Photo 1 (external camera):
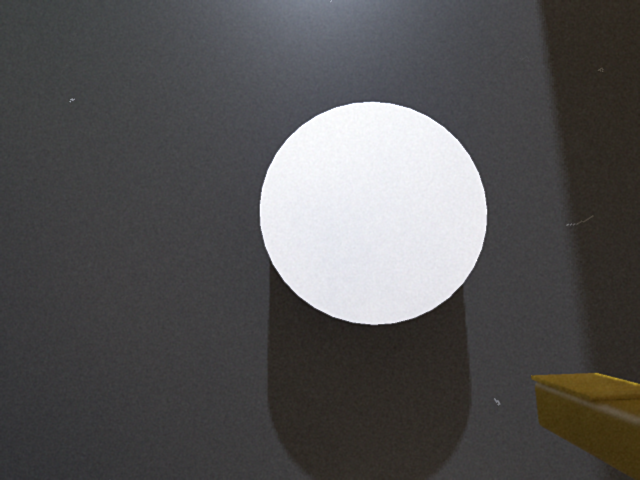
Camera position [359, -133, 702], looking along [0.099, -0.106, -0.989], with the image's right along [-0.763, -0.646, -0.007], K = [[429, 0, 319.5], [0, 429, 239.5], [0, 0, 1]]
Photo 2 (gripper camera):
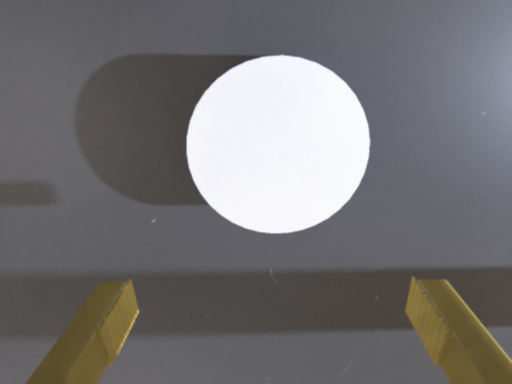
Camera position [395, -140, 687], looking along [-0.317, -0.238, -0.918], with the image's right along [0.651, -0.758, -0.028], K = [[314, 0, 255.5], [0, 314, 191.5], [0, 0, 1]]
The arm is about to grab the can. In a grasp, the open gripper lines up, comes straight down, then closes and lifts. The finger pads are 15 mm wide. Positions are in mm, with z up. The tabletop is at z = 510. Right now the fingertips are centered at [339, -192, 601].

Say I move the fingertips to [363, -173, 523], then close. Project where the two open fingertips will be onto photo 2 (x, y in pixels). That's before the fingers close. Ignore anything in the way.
[183, 152] and [360, 148]

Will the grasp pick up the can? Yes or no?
Yes
